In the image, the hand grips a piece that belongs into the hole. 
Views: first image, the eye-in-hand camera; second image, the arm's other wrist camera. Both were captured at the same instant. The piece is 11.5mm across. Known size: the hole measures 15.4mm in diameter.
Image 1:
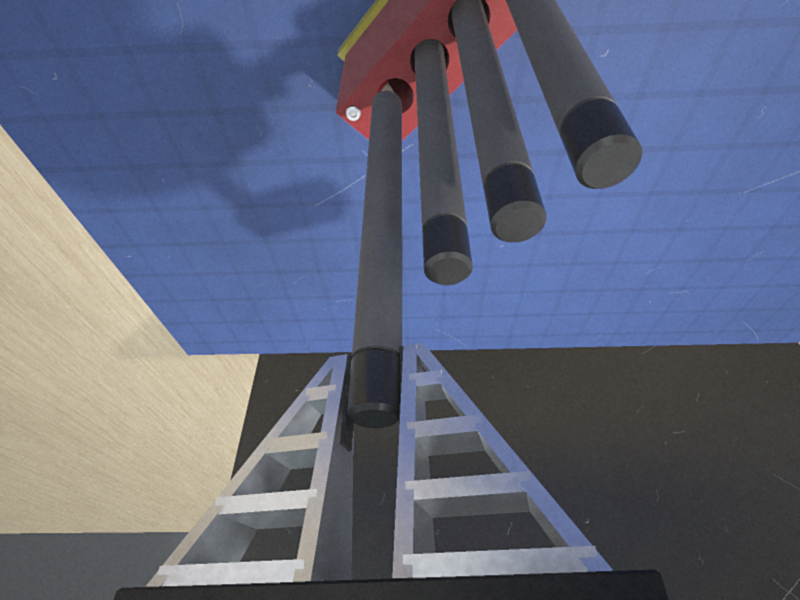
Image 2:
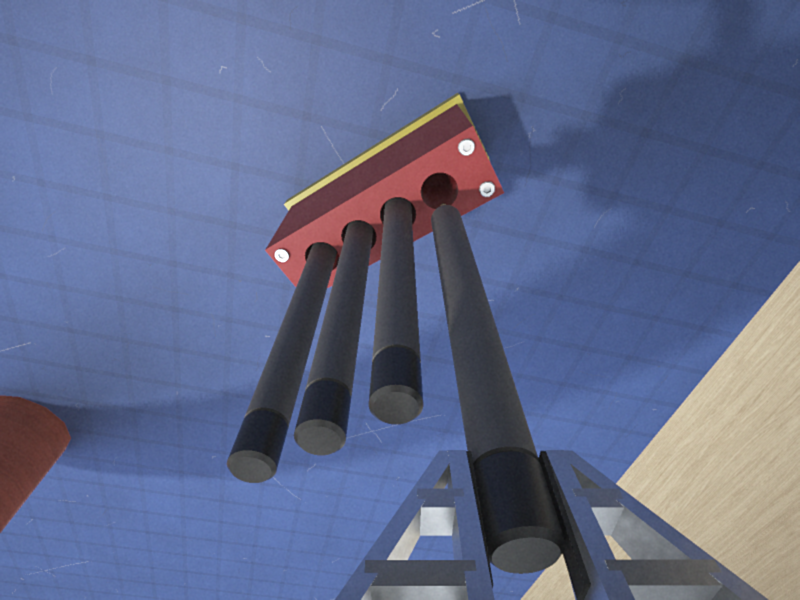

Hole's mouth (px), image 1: [395, 97]
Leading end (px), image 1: [387, 85]
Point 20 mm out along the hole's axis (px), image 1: [394, 122]
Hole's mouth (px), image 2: [439, 191]
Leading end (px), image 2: [442, 204]
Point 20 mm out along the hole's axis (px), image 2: [443, 208]
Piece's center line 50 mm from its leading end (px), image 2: [455, 258]
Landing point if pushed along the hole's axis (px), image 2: [442, 204]
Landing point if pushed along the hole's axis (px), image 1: [387, 84]
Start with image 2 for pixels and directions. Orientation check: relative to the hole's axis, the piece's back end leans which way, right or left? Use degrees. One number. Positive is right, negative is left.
0
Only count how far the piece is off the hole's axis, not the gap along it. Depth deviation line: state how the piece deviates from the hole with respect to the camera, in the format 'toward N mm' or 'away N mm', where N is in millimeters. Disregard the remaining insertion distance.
away 5.8 mm
